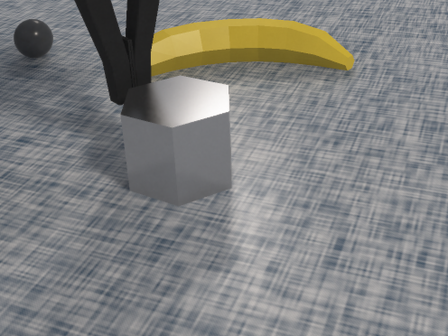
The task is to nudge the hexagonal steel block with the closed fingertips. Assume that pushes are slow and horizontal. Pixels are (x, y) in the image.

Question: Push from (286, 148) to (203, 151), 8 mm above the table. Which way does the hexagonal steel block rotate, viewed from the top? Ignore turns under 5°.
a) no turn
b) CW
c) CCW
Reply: c
